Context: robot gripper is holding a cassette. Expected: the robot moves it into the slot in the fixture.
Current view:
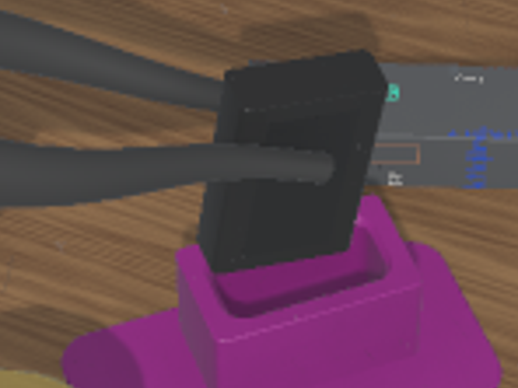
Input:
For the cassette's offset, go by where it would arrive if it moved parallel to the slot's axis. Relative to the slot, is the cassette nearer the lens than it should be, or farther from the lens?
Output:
Nearer
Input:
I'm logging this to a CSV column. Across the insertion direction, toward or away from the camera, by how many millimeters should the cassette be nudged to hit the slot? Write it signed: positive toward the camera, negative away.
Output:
-2.4
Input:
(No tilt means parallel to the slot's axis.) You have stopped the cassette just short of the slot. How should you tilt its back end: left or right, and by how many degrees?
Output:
Left, 8.5°
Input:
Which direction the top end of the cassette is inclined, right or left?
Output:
It is inclined to the right.
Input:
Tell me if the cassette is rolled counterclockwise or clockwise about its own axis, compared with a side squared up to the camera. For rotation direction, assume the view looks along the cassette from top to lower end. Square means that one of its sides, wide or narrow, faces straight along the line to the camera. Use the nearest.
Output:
Counterclockwise
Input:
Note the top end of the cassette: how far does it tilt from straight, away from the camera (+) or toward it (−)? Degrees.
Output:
2.6°
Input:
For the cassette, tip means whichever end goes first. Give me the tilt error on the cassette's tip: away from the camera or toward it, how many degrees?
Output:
Toward the camera, 2.6°
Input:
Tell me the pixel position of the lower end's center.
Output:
[273, 243]
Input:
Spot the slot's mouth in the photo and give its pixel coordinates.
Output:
[298, 266]
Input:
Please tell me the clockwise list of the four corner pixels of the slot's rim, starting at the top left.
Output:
[205, 261], [363, 215], [392, 271], [232, 318]
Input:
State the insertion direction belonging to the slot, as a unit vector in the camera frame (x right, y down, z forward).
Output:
[-0.01, 0.56, 0.83]
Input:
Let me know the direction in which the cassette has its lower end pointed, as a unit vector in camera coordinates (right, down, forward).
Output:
[-0.16, 0.59, 0.79]
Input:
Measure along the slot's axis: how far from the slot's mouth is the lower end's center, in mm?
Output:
11.6 mm
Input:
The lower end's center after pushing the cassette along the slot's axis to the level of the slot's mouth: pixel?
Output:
[273, 273]
